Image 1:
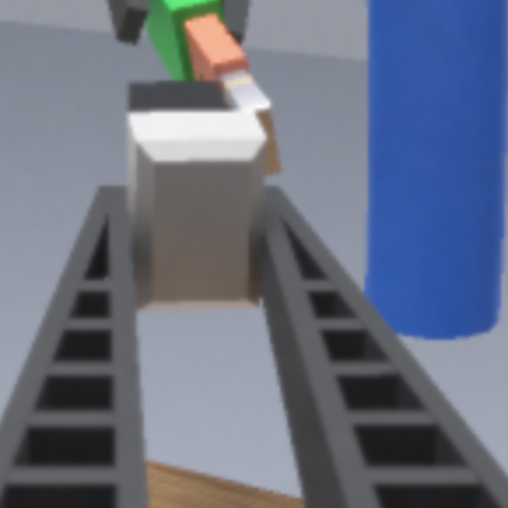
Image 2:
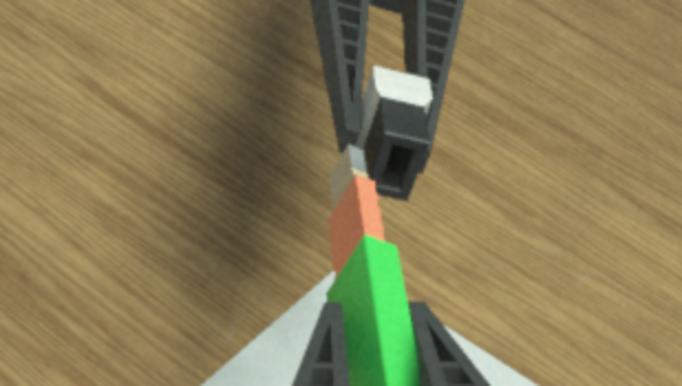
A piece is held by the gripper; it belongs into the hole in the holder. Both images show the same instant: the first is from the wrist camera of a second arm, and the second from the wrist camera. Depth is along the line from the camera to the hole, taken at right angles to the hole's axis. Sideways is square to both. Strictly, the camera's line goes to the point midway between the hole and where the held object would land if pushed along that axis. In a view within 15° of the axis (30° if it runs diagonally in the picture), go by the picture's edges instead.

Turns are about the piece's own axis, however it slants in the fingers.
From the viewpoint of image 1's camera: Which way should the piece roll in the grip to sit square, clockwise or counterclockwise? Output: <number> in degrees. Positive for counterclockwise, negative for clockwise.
-27

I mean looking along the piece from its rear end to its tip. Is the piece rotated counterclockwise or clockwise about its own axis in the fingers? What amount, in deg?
Clockwise, 27 degrees

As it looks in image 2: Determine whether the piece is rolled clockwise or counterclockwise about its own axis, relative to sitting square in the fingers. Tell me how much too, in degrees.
Clockwise, 27 degrees
